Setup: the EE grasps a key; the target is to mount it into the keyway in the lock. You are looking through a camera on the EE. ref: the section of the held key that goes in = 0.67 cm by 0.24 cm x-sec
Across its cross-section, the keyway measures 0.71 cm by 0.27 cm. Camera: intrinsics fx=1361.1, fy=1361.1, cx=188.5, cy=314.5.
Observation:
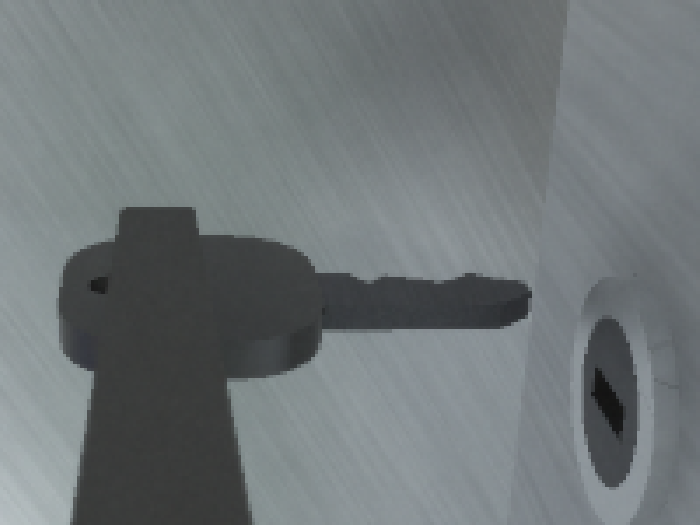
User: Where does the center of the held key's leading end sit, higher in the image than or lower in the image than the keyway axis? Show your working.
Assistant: Tip at (527, 299), keyway at (608, 401)
Gap along the axis ≈ 1.6 mm
Pushed straight in, it lands at (546, 298)
Its miss has a component of 103.0 px up in the image
Scale that way ≈ 12.46 px/mm
Offset = 103.0 / 12.46 = 8.3 mm
Answer: Higher
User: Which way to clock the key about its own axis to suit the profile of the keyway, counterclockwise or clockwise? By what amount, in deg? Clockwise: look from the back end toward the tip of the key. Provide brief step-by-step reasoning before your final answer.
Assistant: Across its tip, its midline runs from (525, 311) to (528, 286)
Matched to the keyway, that would run from (525, 311) to (528, 286)
So it's rolled about 0°
Answer: 0°
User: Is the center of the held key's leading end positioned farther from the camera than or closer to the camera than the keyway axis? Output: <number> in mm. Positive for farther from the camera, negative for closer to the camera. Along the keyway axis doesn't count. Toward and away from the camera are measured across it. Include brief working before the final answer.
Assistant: Tip at (527, 299), keyway at (608, 401)
Gap along the axis ≈ 1.6 mm
Pushed straight in, it lands at (546, 298)
Its miss has a component of 60.4 px farther from the camera
Scale that way ≈ 3.75 px/mm
Offset = 60.4 / 3.75 = 16.1 mm
Answer: 16.1
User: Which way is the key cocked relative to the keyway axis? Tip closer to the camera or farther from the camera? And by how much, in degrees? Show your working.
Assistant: If it were straight, the key would be seen about 75° from end-on
It's seen about 75° from end-on
Its back end leans 75 - 75 = 0°
Answer: 0°
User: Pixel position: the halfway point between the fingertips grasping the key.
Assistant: (158, 290)
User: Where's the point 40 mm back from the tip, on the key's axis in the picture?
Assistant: (62, 303)
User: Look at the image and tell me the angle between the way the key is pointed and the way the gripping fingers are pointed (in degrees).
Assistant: 90°
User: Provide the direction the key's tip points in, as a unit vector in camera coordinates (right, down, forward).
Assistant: [1.00, -0.01, 0.02]
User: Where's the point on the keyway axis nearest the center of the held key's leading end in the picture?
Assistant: (587, 402)
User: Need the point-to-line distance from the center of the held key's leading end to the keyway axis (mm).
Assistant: 18.1 mm
